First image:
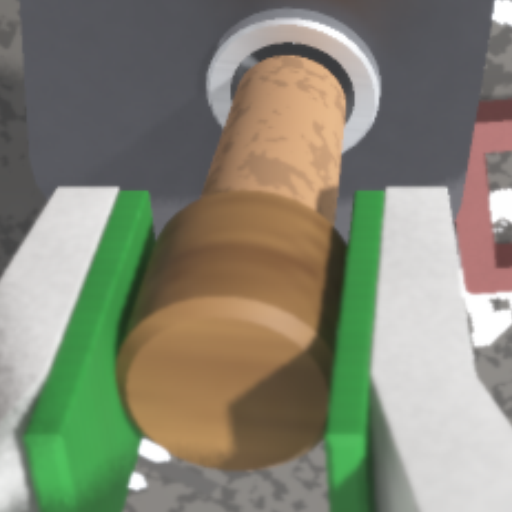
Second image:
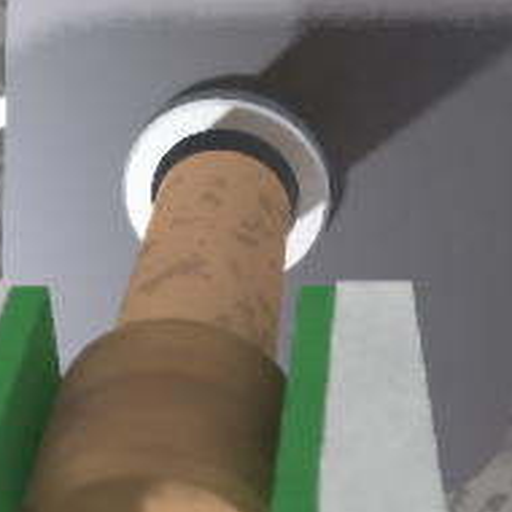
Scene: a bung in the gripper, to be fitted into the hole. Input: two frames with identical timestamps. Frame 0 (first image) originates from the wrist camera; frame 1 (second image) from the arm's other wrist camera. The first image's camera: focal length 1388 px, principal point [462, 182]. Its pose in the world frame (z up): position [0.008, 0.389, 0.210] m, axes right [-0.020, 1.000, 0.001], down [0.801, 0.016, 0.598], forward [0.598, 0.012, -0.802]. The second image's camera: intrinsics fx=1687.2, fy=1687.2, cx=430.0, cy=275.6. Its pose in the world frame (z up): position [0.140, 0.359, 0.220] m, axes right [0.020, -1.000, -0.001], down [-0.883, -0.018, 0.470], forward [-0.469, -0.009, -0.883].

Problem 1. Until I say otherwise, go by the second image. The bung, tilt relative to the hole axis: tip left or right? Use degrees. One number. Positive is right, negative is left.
-1

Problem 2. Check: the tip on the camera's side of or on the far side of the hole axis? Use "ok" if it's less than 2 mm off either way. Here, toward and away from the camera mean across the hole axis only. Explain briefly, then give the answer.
The second image: tip at [223, 208], hole at [225, 197]
The first image: tip at [290, 104], hole at [292, 95]
Let g be the gap along the axis, d the offset away from the second image's camera, and s the offset to the right in the second image
s ≈ 0.0 mm
In the second image it looks 0.9 mm out along the axis: 0.44 g + 0.9 d = 0.9
In the first image it looks 0.9 mm out along the axis: 0.56 g - 0.83 d - 0.05 s = 0.9
Solving: g = 1.8 mm, d = 0.1 mm
Answer: ok

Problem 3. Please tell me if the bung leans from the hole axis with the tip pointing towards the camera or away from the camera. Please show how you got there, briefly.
Tip at [223, 208]
30 mm back along its center line: [174, 442]
If it were straight, that would be at [171, 413]
The difference has a component of 28.5 px away from the camera
At about 13.04 px/mm, that's 28.5 / 13.04 = 2.2 mm
Its rear end leans asin(2.2 / 30) = 4° that way, so its tip points towards the camera
Answer: Towards

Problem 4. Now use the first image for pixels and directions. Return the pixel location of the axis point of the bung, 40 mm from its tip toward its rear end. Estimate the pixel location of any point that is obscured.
[231, 379]

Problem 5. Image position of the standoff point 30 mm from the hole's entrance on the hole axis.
[255, 303]

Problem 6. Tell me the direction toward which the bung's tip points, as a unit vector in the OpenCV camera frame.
[0.00, -0.54, 0.84]

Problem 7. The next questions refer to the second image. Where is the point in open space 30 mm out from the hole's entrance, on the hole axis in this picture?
[175, 397]

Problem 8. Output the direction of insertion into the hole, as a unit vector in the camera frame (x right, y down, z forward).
[0.00, -0.47, 0.88]

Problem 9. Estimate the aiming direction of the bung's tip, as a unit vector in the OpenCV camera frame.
[0.00, -0.54, 0.84]

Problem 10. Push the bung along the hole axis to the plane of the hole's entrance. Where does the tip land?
[225, 199]

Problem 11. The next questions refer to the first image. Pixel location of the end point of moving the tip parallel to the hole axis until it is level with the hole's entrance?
[292, 94]

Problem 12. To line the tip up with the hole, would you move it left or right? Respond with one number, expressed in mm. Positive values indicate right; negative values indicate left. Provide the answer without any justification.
0.0
